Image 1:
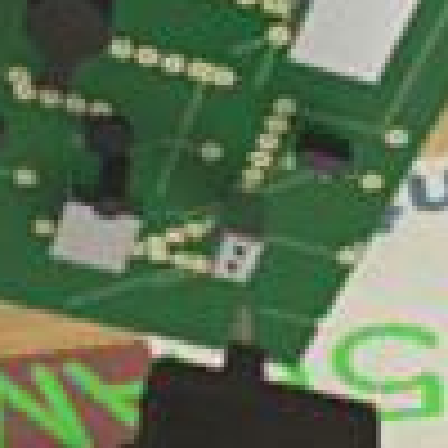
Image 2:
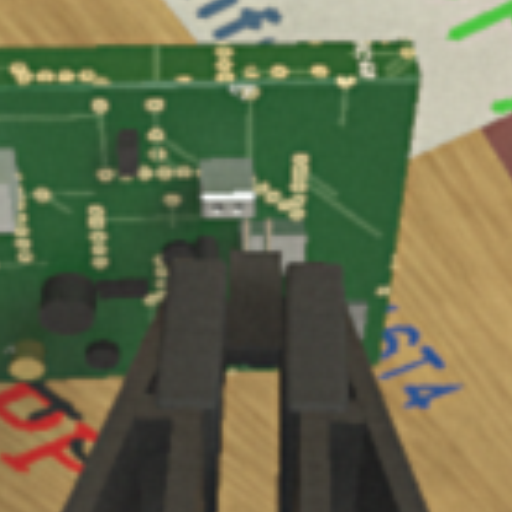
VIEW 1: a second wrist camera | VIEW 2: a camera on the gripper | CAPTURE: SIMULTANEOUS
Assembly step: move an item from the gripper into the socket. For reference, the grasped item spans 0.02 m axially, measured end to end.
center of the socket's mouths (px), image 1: [235, 259]
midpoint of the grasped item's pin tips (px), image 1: [241, 318]
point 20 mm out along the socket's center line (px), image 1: [223, 426]
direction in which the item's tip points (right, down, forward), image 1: [0.00, -0.63, 0.78]
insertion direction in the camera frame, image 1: [0.03, -0.69, 0.72]
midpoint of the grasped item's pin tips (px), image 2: [257, 222]
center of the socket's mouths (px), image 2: [228, 208]
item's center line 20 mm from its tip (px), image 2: [252, 357]
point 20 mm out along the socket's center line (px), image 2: [235, 336]
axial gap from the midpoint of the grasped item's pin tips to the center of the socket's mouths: 4.4 mm
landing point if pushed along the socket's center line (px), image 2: [255, 196]
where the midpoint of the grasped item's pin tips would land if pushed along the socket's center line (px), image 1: [243, 284]

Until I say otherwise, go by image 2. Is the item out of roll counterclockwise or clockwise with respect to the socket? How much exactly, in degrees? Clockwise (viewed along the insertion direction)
Unclear from this view: somewhere between 7 degrees clockwise and 23 degrees counterclockwise. A closer look or another angle would help.

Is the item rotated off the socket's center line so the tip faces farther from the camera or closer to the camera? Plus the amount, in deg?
0 degrees

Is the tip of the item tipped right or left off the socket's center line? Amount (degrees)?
right, 5 degrees

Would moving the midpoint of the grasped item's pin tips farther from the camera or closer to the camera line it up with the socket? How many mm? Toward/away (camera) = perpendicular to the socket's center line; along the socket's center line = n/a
farther, 1.7 mm
